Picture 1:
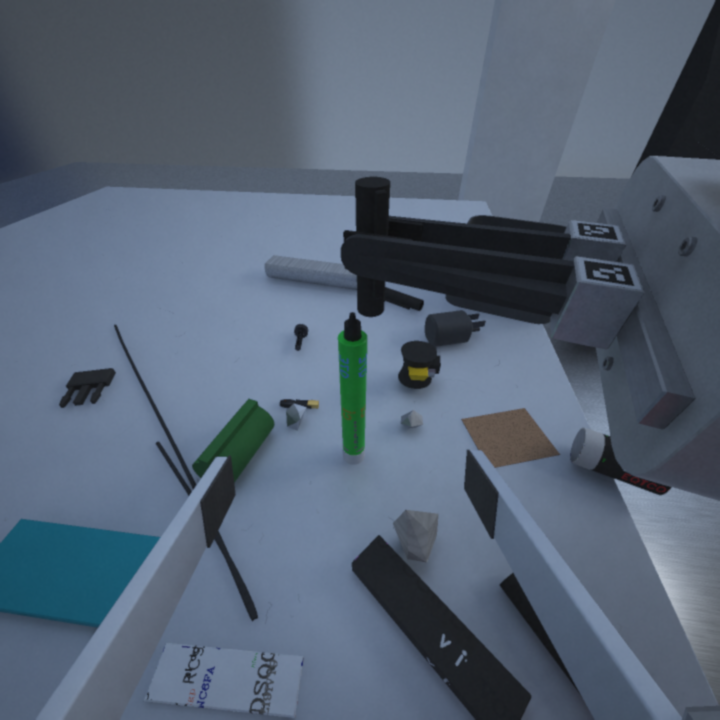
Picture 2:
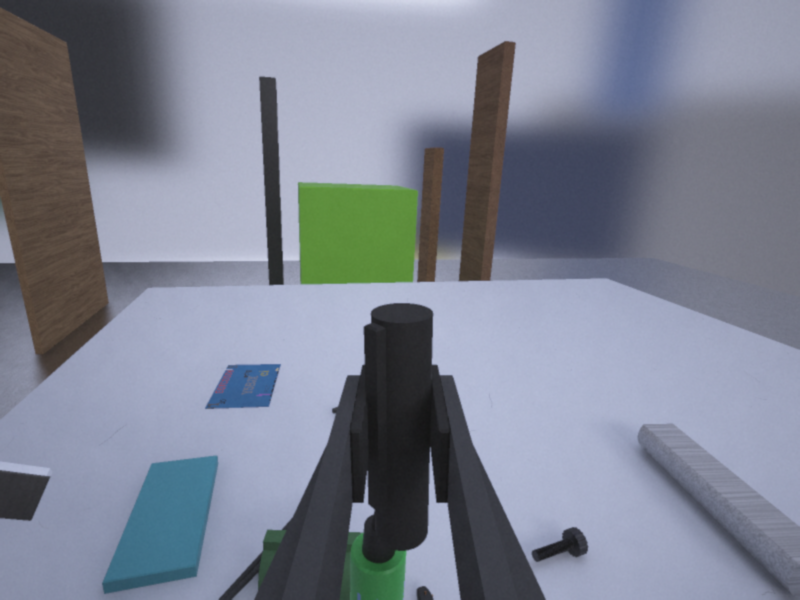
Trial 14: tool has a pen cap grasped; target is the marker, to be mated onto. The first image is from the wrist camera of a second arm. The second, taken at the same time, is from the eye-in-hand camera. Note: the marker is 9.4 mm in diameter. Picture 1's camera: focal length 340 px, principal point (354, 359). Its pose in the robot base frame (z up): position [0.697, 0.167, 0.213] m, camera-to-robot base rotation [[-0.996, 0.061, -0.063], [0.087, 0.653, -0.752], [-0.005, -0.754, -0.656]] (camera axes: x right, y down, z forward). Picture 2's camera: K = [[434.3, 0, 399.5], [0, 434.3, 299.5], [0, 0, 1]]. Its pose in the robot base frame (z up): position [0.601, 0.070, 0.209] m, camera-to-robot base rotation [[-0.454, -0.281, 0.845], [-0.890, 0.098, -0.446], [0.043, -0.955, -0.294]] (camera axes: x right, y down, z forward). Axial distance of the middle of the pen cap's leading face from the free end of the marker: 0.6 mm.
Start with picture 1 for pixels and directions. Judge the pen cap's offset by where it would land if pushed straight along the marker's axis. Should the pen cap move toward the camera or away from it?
toward
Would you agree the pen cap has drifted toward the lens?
No
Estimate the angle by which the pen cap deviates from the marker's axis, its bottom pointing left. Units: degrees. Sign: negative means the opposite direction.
-1
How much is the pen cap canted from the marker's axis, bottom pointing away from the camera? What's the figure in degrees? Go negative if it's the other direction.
2
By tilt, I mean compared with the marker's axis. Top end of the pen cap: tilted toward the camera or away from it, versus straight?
Toward
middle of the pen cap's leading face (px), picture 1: (370, 309)
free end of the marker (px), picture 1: (352, 313)
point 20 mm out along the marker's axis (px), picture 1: (352, 275)
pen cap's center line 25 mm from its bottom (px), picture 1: (371, 262)
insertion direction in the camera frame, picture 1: [0.00, 0.75, 0.66]
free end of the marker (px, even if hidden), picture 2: (380, 508)
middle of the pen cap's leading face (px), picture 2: (401, 529)
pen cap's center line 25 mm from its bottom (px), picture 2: (401, 444)
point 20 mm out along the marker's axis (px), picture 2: (382, 444)
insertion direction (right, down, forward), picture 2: [-0.04, 0.95, 0.29]
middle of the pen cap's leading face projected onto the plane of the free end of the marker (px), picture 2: (401, 531)
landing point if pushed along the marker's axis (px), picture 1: (370, 310)
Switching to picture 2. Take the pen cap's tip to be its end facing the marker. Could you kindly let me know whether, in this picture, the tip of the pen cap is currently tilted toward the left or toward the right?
The tip is tilted toward the right.
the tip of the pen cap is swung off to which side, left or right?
right
